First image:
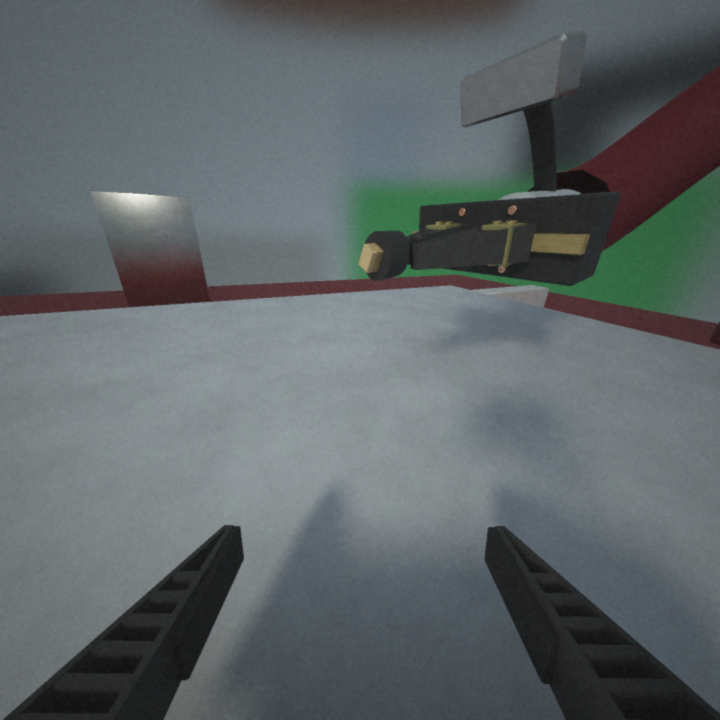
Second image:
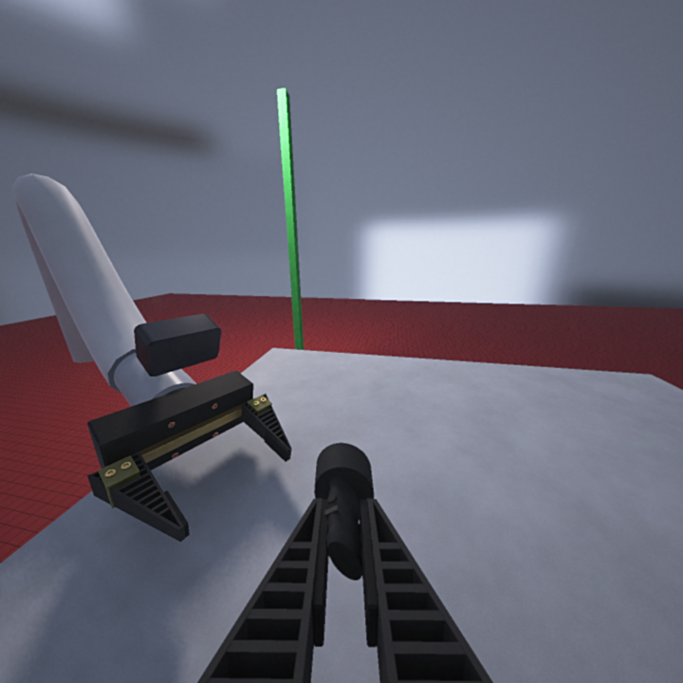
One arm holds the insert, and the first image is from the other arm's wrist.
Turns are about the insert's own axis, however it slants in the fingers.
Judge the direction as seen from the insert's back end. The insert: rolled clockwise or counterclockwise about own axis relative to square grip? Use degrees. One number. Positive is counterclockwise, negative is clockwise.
28
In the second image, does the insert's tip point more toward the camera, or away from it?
away
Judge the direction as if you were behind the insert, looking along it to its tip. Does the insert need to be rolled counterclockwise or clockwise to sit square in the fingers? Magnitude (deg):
clockwise, 28°
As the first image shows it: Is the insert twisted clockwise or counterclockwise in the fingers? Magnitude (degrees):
clockwise, 28°
